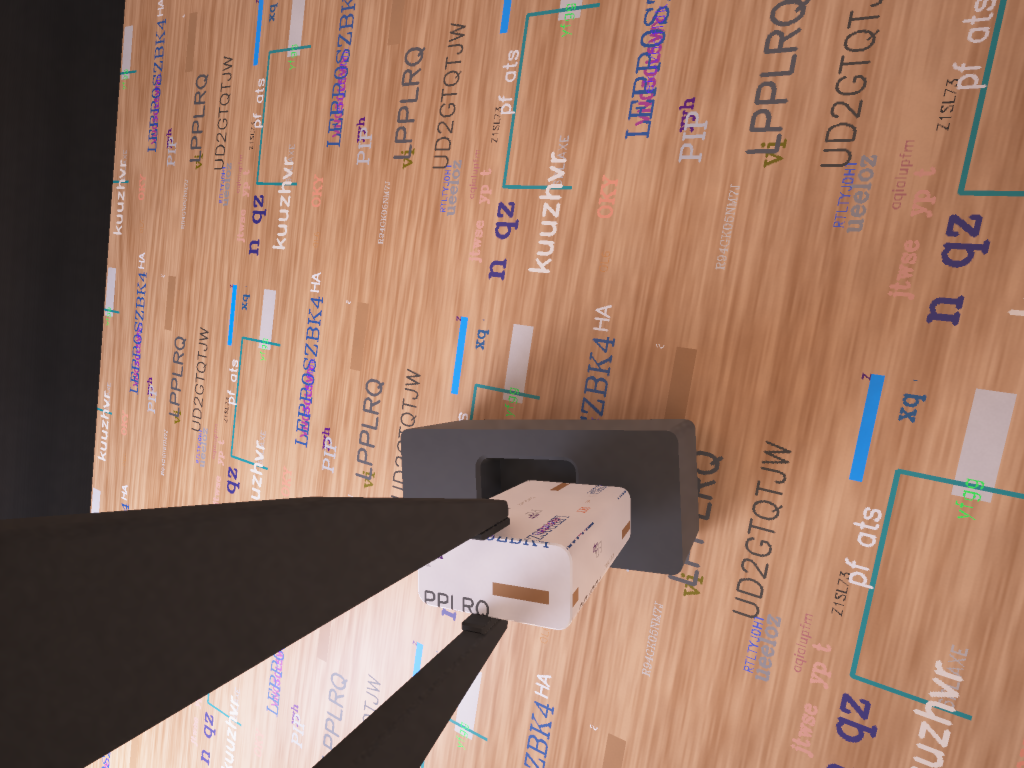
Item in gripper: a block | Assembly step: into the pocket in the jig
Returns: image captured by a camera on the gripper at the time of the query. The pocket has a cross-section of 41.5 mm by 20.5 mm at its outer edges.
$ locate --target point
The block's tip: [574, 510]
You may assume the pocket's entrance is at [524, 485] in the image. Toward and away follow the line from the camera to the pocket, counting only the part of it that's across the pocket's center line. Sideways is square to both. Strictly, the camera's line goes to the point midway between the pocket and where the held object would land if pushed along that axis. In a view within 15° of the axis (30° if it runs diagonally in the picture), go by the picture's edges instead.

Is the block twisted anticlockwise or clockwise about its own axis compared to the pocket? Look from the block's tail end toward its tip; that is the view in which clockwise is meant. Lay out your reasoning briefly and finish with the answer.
Across its tip, its midline runs from [574, 536] to [574, 484]
Matched to the pocket, that would run from [574, 536] to [573, 484]
So it's rolled about 2° clockwise
=> clockwise
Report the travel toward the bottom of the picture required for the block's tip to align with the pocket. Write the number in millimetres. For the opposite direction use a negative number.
-17.0
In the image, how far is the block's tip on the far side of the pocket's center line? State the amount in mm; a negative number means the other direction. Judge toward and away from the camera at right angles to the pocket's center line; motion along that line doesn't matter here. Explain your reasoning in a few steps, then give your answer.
Tip at [574, 510], pocket at [524, 485]
Gap along the axis ≈ 7.8 mm
Pushed straight in, it lands at [580, 505]
Its miss has a component of 38.9 px nearer to the camera
Scale that way ≈ 2.35 px/mm
Offset = 38.9 / 2.35 = 16.6 mm
=> -16.6
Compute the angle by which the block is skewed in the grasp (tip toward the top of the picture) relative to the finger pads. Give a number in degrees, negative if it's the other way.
0
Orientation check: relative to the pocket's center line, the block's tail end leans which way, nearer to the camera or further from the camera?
nearer
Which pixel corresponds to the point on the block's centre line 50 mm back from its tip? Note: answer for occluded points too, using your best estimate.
[522, 550]
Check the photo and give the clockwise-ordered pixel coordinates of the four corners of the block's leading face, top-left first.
[523, 480], [629, 488], [629, 542], [523, 530]
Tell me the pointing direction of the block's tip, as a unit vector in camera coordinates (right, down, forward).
[0.39, 0.00, 0.92]
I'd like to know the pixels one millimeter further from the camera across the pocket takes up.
2.3
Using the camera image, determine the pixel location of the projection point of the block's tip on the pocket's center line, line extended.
[516, 489]
